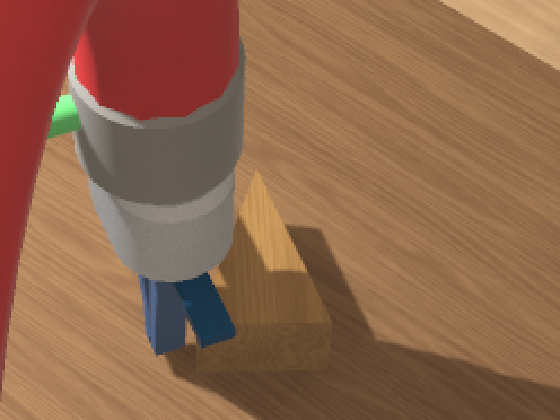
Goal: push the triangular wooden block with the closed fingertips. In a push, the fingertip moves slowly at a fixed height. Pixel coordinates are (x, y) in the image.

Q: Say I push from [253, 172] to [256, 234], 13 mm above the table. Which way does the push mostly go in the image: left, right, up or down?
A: down

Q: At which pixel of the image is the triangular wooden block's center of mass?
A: [260, 295]

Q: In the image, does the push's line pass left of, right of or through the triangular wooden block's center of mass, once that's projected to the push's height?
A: Through it

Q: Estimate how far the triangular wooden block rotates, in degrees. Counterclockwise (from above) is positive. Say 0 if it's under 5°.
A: 0
